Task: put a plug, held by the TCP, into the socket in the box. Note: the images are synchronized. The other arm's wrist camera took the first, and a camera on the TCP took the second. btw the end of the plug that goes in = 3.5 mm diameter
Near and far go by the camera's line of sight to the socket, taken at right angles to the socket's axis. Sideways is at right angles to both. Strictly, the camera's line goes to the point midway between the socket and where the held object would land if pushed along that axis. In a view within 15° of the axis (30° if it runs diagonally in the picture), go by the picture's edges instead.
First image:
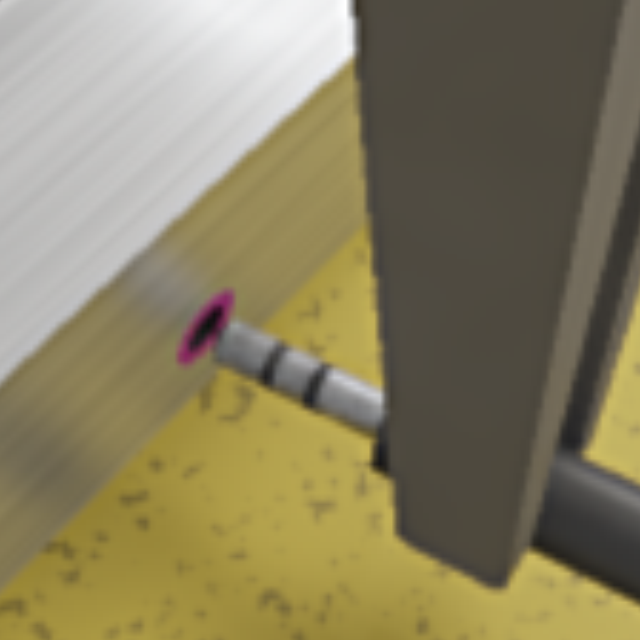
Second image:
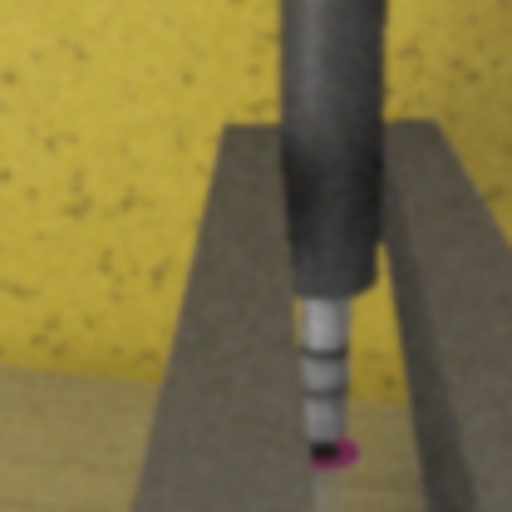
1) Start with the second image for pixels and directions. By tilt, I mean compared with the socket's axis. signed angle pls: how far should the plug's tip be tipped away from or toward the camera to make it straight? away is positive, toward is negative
-7°
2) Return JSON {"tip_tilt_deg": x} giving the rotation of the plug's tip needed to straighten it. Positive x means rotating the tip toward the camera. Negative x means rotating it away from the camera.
{"tip_tilt_deg": 7}
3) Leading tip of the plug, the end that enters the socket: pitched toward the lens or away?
Away
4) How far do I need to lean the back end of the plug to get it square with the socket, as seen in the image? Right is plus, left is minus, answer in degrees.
6°
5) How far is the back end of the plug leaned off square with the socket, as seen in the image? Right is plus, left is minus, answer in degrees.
-6°
